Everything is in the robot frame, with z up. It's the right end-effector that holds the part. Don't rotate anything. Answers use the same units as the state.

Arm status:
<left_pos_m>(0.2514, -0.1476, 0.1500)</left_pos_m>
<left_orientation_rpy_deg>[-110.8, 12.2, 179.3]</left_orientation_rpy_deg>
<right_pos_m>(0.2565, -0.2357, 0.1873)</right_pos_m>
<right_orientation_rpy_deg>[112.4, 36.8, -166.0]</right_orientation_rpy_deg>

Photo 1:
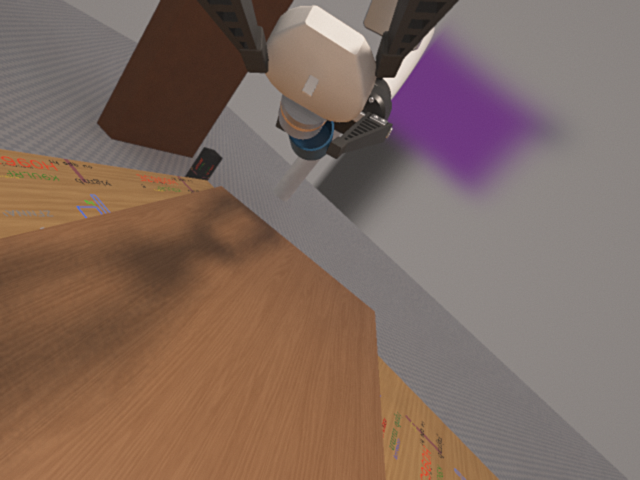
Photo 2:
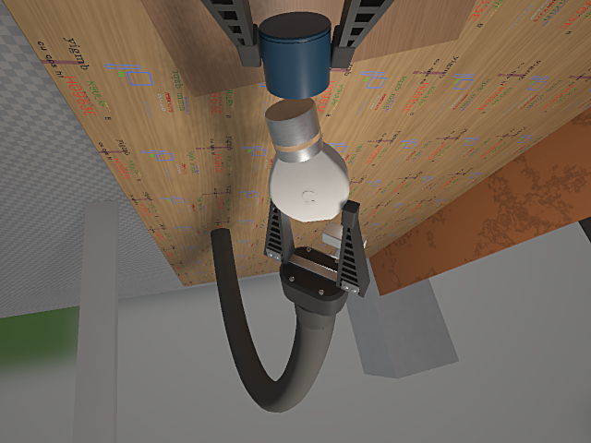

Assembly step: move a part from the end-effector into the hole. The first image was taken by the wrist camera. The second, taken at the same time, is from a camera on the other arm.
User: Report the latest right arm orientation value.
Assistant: [112.4, 36.8, -166.0]
